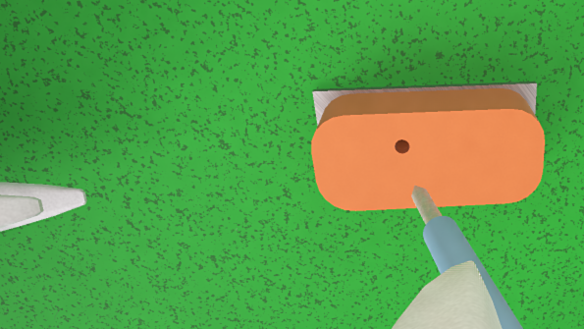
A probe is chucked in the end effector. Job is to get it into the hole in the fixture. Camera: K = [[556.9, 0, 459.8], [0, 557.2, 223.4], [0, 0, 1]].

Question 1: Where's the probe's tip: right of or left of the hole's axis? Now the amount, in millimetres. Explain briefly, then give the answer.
Leading end at (415, 186), hole at (402, 146)
Gap along the axis ≈ 30.7 mm
Pushed straight in, it lands at (414, 147)
Its miss has a component of 12.3 px right
Scale that way ≈ 2.91 px/mm
Offset = 12.3 / 2.91 = 4.2 mm
Answer: 4.2 mm right

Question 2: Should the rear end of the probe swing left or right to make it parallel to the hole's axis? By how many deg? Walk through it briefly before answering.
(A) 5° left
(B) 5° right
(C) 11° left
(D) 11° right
Leading end at (415, 186)
30 mm back along its center line: (438, 228)
If it were straight, that would be at (416, 238)
The difference has a component of 22.1 px right
At about 3.98 px/mm, that's 22.1 / 3.98 = 5.6 mm
Its rear end leans asin(5.6 / 30) = 11° that way, so its leading end points left
Answer: C

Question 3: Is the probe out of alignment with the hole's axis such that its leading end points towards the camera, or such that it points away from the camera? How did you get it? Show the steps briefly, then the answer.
Leading end at (415, 186)
30 mm back along its center line: (438, 228)
If it were straight, that would be at (416, 238)
The difference has a component of 9.2 px towards the camera
At about 3.42 px/mm, that's 9.2 / 3.42 = 2.7 mm
Its rear end leans asin(2.7 / 30) = 5° that way, so its leading end points away from the camera
Answer: away
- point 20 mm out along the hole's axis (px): (401, 170)
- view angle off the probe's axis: 24°
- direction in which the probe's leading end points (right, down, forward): [-0.27, -0.41, 0.87]
